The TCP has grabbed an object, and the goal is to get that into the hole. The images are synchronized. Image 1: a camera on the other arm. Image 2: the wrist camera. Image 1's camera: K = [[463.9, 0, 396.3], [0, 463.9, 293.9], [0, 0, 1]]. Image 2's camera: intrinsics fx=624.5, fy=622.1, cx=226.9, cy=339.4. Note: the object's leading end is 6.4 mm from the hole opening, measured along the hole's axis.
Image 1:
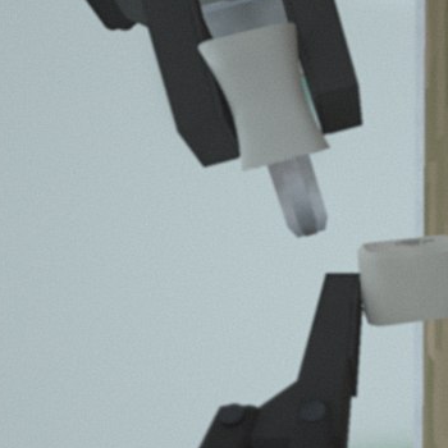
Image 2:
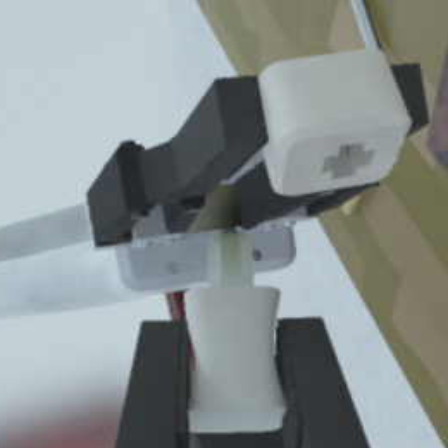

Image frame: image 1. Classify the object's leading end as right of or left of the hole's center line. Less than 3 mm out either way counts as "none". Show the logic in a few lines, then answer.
Tip at x=311, y=233, hole at x=414, y=242
Gap along the axis ≈ 6.4 mm
Pushed straight in, it lands at x=315, y=259
Its miss has a component of 100.0 px left
Scale that way ≈ 3.94 px/mm
Offset = 100.0 / 3.94 = 25.4 mm
=> Left

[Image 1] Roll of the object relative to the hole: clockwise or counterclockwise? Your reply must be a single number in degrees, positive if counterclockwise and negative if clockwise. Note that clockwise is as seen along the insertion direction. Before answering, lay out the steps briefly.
Across its tip, its midline runs from x=298, y=236 to x=325, y=229
Matched to the hole, that would run from x=298, y=236 to x=325, y=229
So it's rolled about 0°
=> 0

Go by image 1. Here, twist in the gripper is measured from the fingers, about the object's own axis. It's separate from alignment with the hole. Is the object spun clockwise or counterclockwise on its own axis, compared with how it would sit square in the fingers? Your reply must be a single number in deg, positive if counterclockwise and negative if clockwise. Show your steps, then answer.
Across its tip, its midline runs from x=298, y=236 to x=325, y=229
Square in the fingers, that would run from x=298, y=236 to x=325, y=229
So it's rolled about 0°
=> 0

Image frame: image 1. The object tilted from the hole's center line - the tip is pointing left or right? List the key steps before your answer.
Tip at x=311, y=233
30 mm back along its center line: x=269, y=99
If it were straight, that would be at x=293, y=97
The difference has a component of 23.2 px left
At about 4.64 px/mm, that's 23.2 / 4.64 = 5.0 mm
Its rear end leans asin(5.0 / 30) = 10° that way, so its tip points right
=> Right

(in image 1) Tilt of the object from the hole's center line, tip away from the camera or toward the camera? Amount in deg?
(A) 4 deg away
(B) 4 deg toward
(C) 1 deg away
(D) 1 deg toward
A

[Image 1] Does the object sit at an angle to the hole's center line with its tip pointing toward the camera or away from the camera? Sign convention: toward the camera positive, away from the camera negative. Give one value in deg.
-4

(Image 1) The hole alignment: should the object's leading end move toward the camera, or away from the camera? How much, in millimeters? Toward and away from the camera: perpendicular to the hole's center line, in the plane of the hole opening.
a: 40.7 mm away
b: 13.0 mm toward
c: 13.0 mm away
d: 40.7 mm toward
c

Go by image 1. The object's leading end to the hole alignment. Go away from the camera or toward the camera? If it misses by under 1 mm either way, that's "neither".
Away
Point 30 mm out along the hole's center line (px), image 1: x=405, y=124
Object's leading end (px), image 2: x=229, y=235
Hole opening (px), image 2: x=347, y=161
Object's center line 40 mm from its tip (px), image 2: x=235, y=416
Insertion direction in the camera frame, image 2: [-0.20, -0.91, 0.37]
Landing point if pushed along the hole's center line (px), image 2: x=223, y=211

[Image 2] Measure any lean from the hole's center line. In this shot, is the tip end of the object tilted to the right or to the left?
It's tilted to the right.
